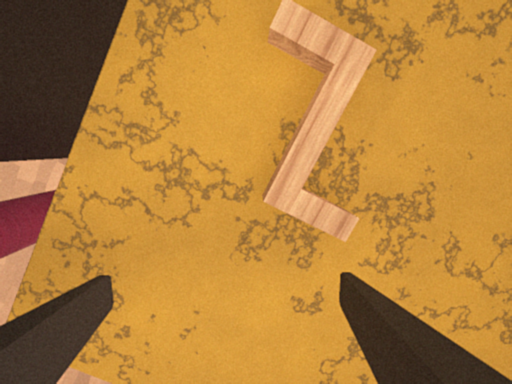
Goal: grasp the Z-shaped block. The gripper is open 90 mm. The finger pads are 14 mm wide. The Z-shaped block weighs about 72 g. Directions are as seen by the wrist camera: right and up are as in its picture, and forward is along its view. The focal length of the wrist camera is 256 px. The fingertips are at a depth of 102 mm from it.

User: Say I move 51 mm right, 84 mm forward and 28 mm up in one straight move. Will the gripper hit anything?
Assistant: No

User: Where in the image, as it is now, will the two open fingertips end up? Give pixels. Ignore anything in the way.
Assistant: (248, 206) and (372, 205)

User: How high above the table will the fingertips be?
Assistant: 32 mm
